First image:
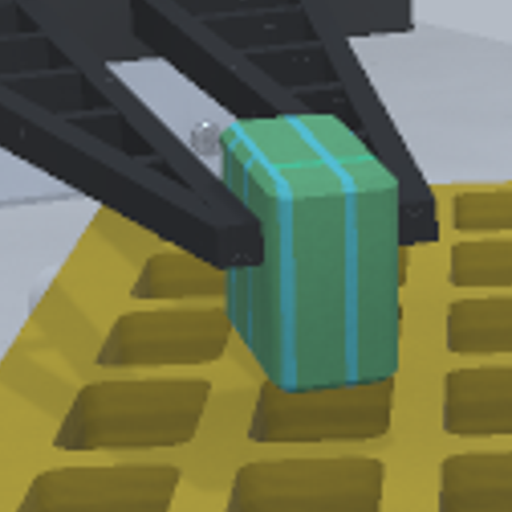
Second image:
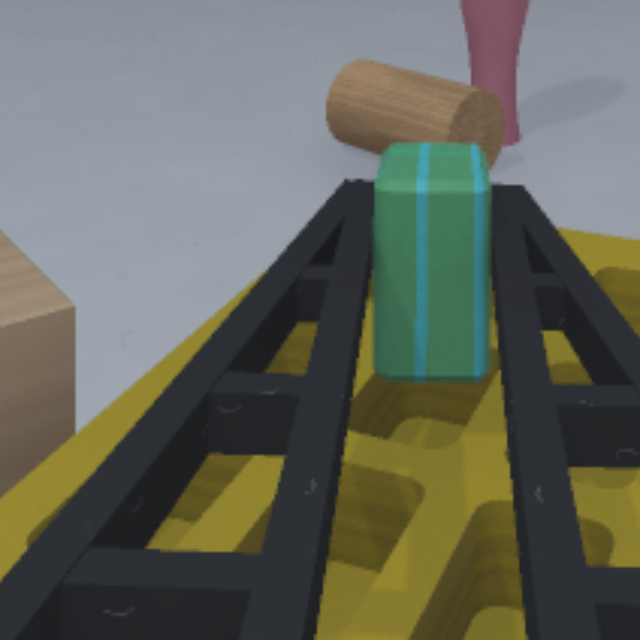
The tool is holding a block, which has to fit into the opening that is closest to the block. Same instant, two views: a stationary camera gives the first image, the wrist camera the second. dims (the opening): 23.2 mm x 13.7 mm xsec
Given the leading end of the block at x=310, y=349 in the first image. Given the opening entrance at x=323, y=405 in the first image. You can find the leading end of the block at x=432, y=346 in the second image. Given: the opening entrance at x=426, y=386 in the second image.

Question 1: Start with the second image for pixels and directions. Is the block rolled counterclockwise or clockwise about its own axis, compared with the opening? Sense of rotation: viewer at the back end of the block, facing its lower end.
counterclockwise
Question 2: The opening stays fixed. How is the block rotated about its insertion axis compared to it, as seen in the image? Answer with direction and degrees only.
counterclockwise 19 degrees
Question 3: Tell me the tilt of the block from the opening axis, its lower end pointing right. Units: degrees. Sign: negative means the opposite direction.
0
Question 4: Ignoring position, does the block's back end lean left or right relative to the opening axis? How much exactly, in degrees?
0°
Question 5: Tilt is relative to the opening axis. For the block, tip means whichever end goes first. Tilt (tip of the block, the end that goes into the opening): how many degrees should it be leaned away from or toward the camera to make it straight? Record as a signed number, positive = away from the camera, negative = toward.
7°
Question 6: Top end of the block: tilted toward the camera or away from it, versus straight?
Away
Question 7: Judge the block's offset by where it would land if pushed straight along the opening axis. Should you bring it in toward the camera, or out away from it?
Out away from it
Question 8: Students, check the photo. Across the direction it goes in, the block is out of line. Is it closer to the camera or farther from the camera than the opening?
Closer
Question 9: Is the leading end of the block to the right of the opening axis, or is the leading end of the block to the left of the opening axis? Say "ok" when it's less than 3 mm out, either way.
ok
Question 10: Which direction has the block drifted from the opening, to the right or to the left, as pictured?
It has drifted to the right.
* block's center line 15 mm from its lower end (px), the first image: x=307, y=205
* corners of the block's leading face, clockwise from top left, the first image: x=232, y=319, x=333, y=307, x=391, y=381, x=284, y=394
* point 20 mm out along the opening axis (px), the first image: x=311, y=208
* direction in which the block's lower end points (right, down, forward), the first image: [-0.01, 0.91, 0.42]
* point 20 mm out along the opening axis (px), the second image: x=428, y=216
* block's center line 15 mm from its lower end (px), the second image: x=433, y=212
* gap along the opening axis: 0.005 m
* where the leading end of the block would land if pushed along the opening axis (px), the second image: x=431, y=393
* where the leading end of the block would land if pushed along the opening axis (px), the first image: x=313, y=402
